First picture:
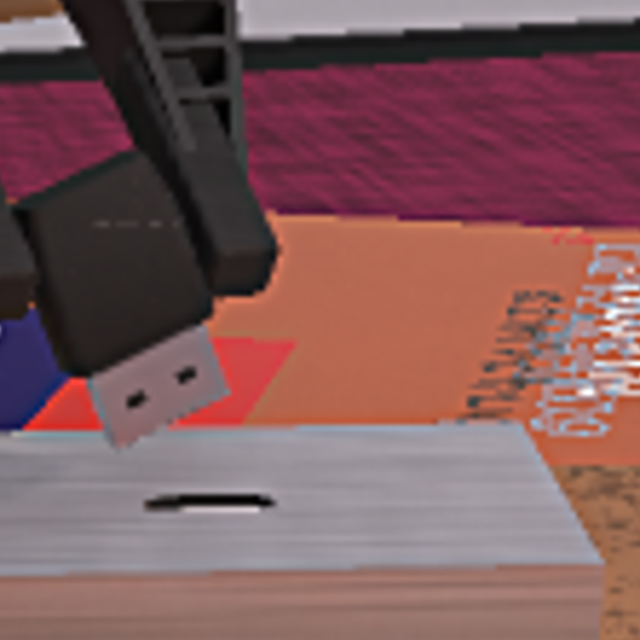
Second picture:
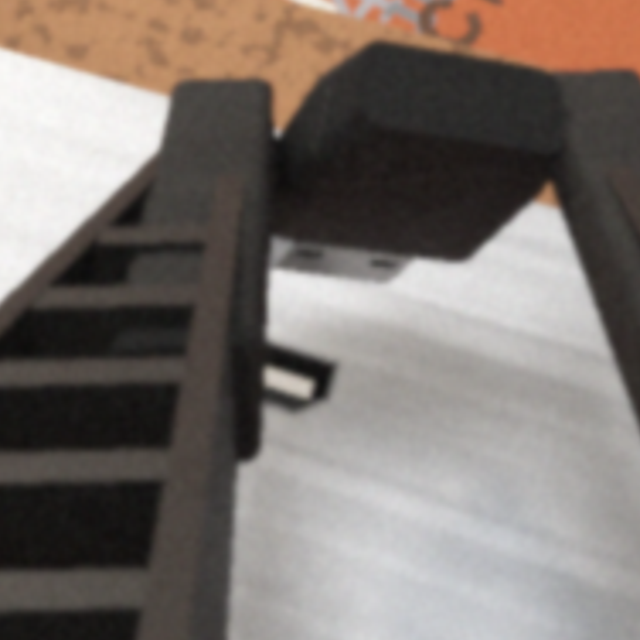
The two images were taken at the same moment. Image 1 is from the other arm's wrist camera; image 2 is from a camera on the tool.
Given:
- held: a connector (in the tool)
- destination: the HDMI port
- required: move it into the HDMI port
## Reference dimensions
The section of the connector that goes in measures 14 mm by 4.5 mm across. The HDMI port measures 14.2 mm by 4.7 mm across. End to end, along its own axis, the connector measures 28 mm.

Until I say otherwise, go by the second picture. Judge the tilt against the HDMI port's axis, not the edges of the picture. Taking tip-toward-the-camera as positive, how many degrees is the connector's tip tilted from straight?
-8 degrees
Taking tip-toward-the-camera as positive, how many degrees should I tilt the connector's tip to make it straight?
8 degrees
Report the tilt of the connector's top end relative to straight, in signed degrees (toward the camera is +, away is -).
+8°
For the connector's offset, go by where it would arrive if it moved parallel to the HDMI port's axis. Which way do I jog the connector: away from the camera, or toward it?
toward
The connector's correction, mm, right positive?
-7.2 mm
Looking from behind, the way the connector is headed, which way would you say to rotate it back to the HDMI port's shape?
Clockwise.
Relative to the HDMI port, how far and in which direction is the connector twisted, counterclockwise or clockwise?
It's twisted 19° counterclockwise.
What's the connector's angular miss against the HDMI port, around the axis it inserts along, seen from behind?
19 degrees counterclockwise
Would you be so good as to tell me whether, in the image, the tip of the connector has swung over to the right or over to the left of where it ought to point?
It has swung 19° over to the left.
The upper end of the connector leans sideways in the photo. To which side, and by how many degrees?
Right, 19°
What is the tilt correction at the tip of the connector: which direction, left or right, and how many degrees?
Right, 19°
